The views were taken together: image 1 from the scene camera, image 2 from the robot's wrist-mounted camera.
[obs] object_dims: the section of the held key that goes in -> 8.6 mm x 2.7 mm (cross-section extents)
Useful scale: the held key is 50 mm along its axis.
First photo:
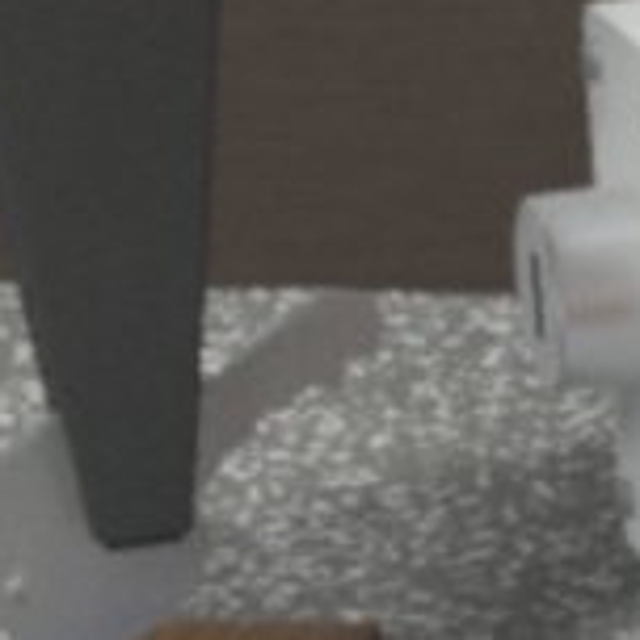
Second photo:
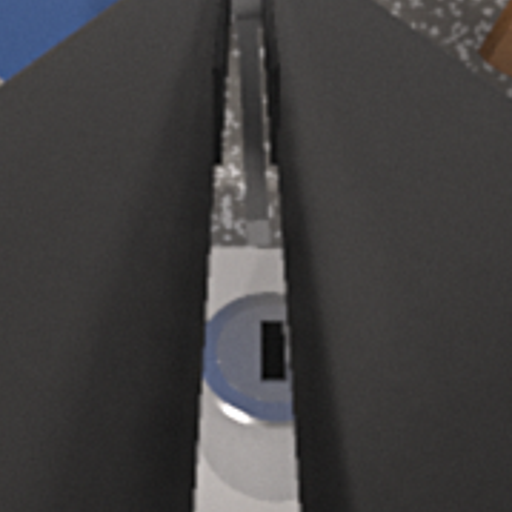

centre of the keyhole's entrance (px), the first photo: (537, 296)
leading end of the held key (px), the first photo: (375, 305)
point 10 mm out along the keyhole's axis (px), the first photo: (440, 309)
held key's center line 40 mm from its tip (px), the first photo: (61, 551)
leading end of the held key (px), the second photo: (258, 243)
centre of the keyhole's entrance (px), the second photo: (273, 349)
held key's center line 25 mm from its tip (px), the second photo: (248, 34)
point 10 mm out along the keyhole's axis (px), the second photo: (273, 282)
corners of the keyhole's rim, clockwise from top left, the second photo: (260, 320), (284, 321), (287, 382), (260, 381)
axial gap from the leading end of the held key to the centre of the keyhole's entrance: 16.9 mm
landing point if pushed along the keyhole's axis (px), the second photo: (258, 362)
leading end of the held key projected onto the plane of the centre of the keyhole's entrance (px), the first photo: (540, 282)
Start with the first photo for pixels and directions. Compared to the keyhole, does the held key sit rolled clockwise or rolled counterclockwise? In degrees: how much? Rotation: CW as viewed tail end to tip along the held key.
counterclockwise, 1°
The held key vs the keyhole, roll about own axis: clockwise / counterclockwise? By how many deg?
counterclockwise, 1°
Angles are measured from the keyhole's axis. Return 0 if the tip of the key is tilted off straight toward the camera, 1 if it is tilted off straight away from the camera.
0
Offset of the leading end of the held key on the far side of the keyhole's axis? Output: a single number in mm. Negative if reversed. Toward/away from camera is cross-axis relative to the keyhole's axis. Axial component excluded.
-2.3
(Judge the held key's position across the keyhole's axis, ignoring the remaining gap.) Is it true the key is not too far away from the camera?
Yes
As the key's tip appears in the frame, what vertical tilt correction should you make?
Tip tilted down
